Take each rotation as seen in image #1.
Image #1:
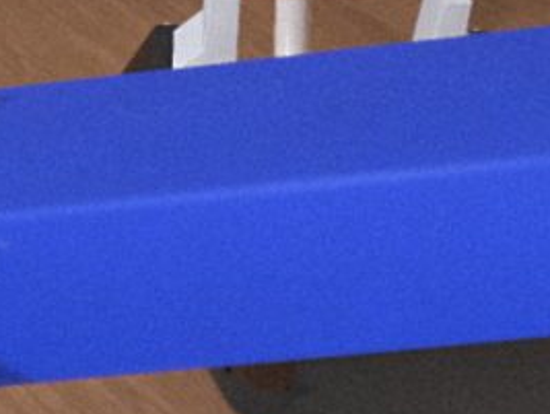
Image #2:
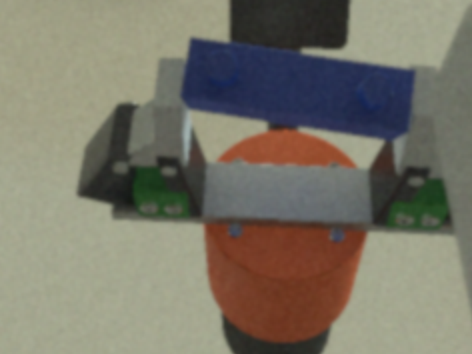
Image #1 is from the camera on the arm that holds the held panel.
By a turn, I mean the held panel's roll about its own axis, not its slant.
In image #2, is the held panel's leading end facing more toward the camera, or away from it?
toward
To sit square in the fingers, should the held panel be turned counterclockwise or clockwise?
clockwise
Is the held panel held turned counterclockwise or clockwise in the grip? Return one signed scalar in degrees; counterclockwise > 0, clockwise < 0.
7
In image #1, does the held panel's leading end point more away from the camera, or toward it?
away
